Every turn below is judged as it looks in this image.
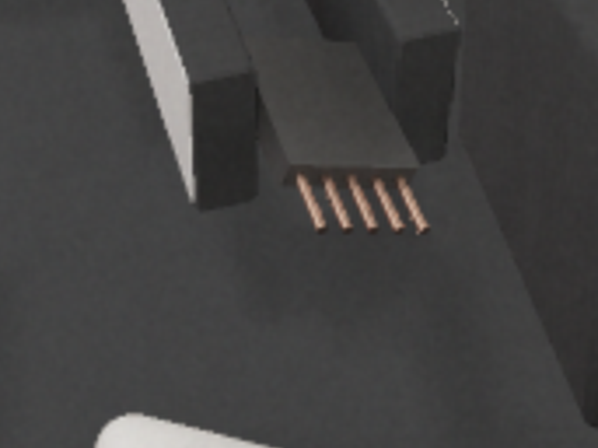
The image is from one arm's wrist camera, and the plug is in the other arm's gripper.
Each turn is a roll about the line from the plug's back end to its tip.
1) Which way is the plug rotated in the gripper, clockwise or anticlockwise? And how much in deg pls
clockwise, 18.7 degrees
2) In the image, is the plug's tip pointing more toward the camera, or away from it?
toward
